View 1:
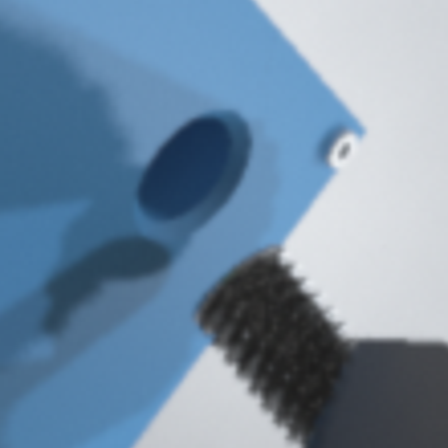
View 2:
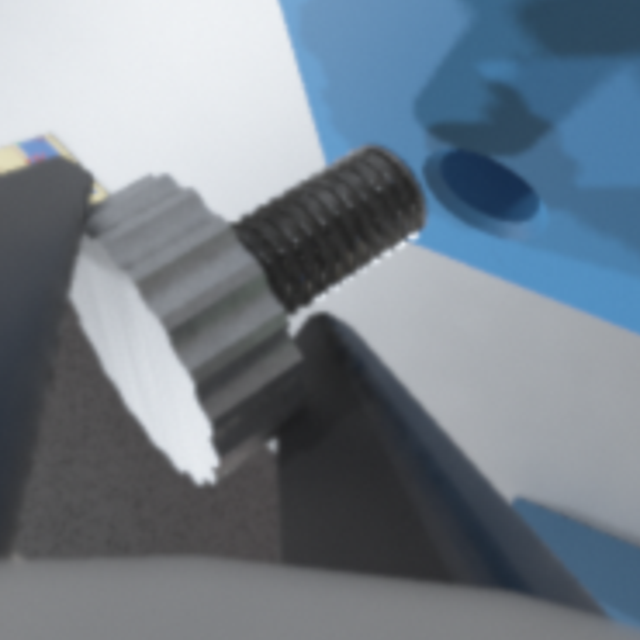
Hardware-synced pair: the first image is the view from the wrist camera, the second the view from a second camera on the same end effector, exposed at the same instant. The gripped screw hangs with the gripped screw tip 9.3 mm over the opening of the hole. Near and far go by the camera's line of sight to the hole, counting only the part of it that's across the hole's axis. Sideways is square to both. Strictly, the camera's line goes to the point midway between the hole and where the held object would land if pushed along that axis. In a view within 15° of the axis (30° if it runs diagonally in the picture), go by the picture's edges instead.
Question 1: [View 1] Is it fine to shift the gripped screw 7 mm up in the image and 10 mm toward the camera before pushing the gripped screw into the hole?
No. Tilt the gripped screw's rear end 12° up in the image and 16° toward the camera, pivoting on its tip. Then make that move, and guide it straight in.
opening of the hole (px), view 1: (195, 176)
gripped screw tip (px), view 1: (236, 281)
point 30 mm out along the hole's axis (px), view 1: (360, 300)
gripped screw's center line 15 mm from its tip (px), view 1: (306, 368)
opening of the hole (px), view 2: (482, 195)
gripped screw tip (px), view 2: (391, 187)
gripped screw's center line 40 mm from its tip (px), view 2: (173, 324)
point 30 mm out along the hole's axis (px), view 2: (385, 349)
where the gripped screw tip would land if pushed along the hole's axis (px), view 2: (421, 144)
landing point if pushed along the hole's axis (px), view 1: (191, 244)
